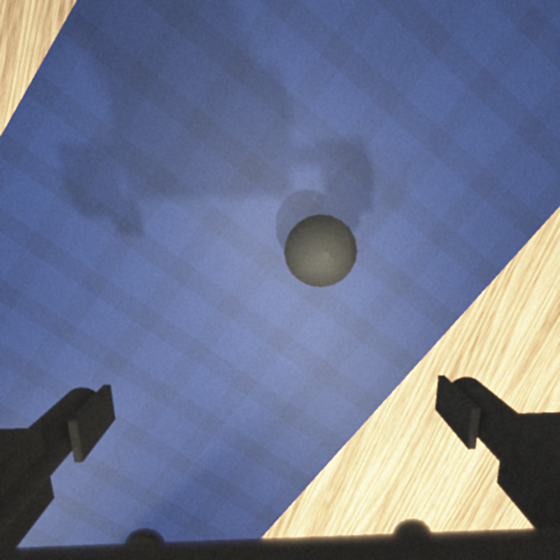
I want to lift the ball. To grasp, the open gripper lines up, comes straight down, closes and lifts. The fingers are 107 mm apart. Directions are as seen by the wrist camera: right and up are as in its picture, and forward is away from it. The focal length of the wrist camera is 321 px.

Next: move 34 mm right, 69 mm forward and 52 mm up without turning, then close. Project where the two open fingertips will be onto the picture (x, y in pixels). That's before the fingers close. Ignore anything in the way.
(242, 257) and (437, 253)

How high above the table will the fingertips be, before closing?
18 mm

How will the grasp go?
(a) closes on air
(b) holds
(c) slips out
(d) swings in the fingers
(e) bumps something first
b

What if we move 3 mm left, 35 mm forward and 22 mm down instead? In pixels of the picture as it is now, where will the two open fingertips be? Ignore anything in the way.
(149, 421) and (391, 413)

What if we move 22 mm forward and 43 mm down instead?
(142, 488) and (409, 479)

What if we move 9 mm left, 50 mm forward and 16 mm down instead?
(147, 396) and (367, 389)

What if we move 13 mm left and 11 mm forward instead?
(93, 389) and (385, 381)

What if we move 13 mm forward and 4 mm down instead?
(132, 399) and (419, 391)

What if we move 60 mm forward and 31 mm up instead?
(173, 297) and (380, 292)

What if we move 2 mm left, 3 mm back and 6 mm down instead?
(103, 424) and (435, 414)
